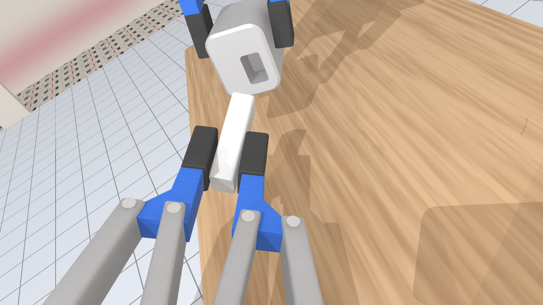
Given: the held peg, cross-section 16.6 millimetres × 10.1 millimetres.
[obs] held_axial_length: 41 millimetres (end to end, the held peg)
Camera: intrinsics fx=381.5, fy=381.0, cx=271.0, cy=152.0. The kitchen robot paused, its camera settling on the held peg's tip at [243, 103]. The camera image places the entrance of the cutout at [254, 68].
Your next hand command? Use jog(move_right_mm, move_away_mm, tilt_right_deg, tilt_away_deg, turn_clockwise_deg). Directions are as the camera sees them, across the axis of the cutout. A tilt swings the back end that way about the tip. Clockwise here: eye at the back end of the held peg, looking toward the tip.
jog(1.1, -1.7, 1, -24, -25)

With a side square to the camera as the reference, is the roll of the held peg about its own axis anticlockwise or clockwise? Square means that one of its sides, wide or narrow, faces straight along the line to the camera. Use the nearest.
anticlockwise

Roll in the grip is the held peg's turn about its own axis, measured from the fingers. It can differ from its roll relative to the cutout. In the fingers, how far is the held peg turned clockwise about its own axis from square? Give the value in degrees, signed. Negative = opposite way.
0

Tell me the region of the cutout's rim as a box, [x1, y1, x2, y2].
[239, 51, 269, 84]

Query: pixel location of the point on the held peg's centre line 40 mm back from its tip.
[222, 184]

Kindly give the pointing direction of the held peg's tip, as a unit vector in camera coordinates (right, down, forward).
[0.19, -0.89, 0.41]

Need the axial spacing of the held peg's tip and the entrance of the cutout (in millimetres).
30.1 mm

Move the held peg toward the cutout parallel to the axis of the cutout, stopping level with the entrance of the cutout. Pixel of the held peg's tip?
[251, 71]
